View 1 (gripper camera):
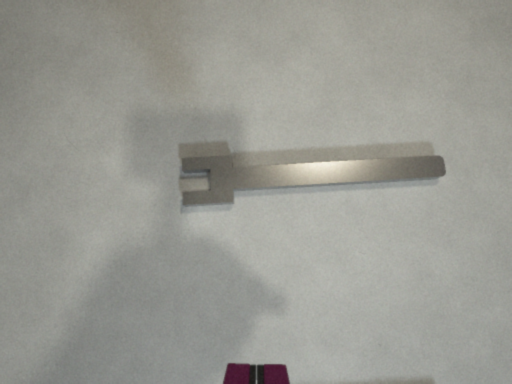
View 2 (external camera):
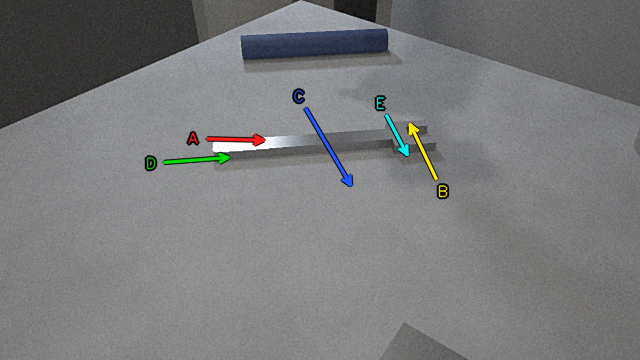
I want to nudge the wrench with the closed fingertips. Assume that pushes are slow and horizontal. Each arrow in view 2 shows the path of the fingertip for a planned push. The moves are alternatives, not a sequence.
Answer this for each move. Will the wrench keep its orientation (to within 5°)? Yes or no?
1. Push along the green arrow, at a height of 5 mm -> Yes
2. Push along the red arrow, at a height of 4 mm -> Yes
